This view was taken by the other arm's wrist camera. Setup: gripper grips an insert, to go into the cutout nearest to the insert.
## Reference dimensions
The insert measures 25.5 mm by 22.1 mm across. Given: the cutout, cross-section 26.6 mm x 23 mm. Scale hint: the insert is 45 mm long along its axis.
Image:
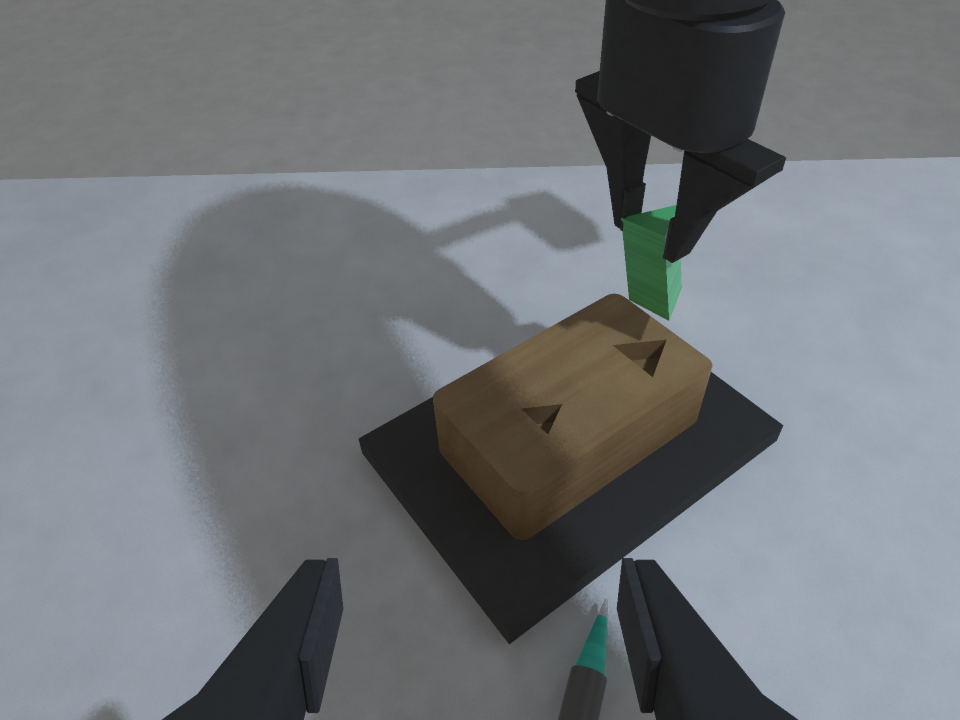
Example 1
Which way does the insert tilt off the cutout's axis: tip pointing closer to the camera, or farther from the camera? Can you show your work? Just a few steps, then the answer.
Tip at [659, 302]
30 mm back along its center line: [656, 248]
If it were straight, that would be at [669, 251]
The difference has a component of 1.8 px farther from the camera
At about 1.39 px/mm, that's 1.8 / 1.39 = 1.3 mm
Its top leans asin(1.3 / 30) = 2° that way, so its tip points closer to the camera
So: closer

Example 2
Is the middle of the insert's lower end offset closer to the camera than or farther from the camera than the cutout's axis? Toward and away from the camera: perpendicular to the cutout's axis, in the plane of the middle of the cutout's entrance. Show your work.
Tip at [659, 302], cutout at [643, 353]
Gap along the axis ≈ 18.0 mm
Pushed straight in, it lands at [654, 330]
Its miss has a component of 24.7 px farther from the camera
Scale that way ≈ 1.45 px/mm
Offset = 24.7 / 1.45 = 17.0 mm
So: farther

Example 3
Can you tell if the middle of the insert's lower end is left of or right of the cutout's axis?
right

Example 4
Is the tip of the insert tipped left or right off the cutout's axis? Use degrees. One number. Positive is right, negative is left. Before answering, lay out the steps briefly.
Tip at [659, 302]
30 mm back along its center line: [656, 248]
If it were straight, that would be at [669, 251]
The difference has a component of 13.7 px left
At about 2.33 px/mm, that's 13.7 / 2.33 = 5.9 mm
Its top leans asin(5.9 / 30) = 11° that way, so its tip points right
So: 11
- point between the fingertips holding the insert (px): [651, 240]
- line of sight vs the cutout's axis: 45°
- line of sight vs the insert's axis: 53°
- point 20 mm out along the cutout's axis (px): [649, 322]
